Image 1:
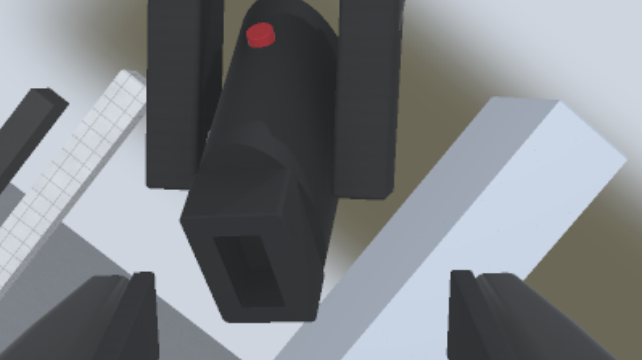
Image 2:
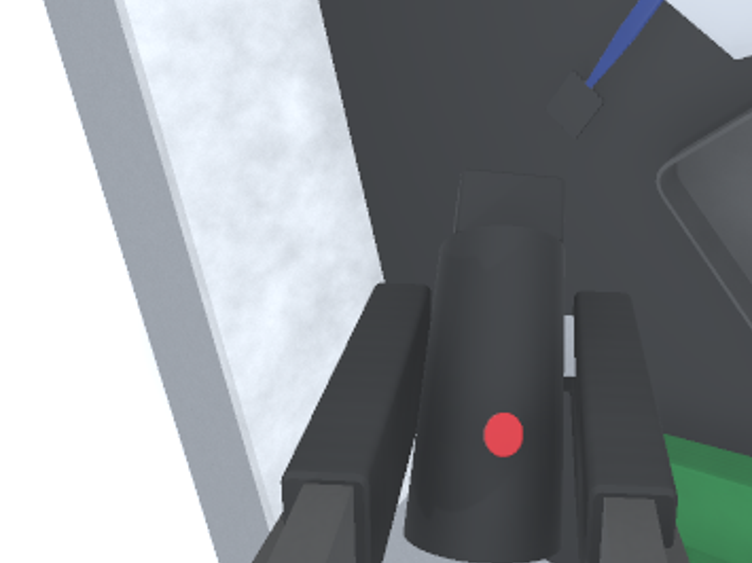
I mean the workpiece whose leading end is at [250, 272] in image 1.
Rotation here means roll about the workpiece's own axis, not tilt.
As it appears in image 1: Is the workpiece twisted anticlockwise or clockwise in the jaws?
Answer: anticlockwise
